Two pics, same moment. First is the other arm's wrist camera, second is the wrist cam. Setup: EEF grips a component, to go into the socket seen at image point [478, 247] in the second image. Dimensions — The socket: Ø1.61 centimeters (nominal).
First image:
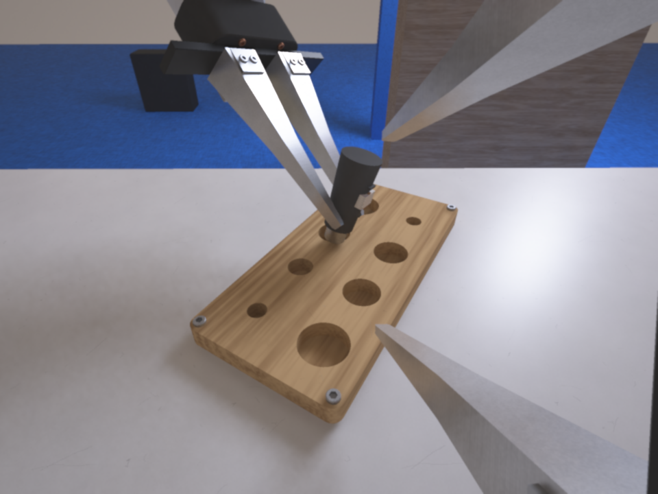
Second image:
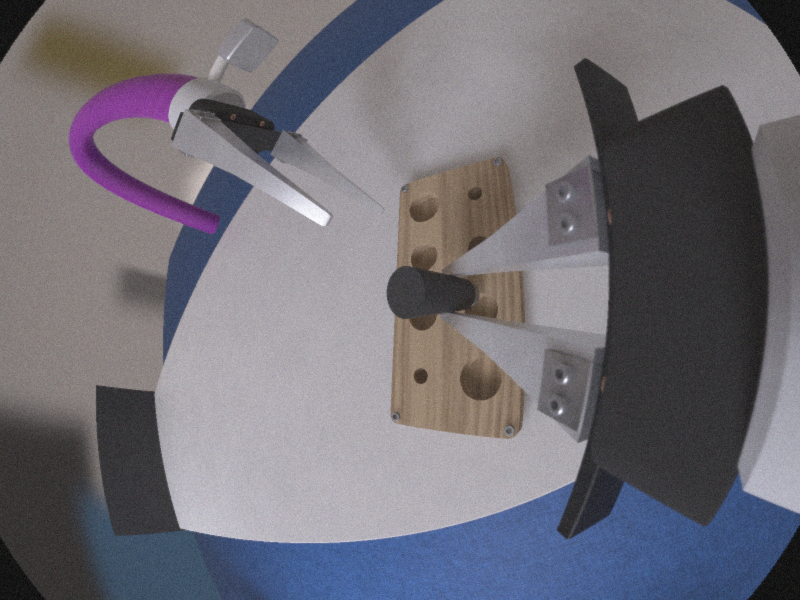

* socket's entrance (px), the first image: [300, 266]
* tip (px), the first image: [334, 237]
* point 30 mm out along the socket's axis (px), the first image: [298, 227]
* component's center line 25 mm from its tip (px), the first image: [344, 206]
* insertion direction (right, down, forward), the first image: [0.00, 0.80, 0.61]
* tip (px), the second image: [470, 294]
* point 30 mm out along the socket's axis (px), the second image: [461, 229]
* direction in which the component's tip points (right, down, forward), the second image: [0.72, 0.00, 0.70]
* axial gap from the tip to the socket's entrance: 4 mm
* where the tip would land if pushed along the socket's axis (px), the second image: [472, 295]
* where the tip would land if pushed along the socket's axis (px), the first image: [334, 242]
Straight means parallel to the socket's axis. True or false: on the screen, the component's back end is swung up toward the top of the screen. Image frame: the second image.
False
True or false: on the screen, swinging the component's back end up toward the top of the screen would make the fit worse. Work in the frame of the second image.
False
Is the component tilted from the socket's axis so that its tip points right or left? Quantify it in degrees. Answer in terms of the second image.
12° right
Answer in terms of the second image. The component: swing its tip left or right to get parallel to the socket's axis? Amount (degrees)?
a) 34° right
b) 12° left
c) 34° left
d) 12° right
b
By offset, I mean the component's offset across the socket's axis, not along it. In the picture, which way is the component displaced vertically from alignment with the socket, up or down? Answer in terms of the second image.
Down
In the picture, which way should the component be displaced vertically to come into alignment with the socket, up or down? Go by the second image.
Up
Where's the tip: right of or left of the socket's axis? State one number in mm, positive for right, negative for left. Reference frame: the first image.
22
